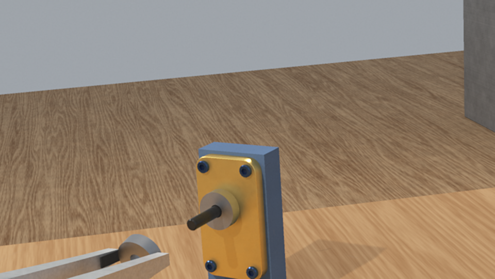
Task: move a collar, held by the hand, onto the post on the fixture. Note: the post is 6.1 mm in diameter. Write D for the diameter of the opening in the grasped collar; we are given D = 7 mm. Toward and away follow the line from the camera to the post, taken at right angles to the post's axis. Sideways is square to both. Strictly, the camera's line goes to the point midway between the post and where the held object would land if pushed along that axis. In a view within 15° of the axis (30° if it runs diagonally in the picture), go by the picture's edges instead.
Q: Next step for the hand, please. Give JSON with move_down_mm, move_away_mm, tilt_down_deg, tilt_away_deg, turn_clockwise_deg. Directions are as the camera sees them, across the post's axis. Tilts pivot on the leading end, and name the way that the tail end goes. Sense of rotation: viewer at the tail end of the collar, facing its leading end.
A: {"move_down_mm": -0.4, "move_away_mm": 6.9, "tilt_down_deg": -13, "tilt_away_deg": -9, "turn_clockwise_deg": 0}

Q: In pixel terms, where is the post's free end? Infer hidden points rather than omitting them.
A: (191, 225)

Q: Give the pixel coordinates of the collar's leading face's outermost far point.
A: (132, 258)

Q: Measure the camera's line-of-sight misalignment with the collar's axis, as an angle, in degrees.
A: 51.9

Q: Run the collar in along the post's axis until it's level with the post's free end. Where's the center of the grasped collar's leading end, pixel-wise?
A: (200, 220)
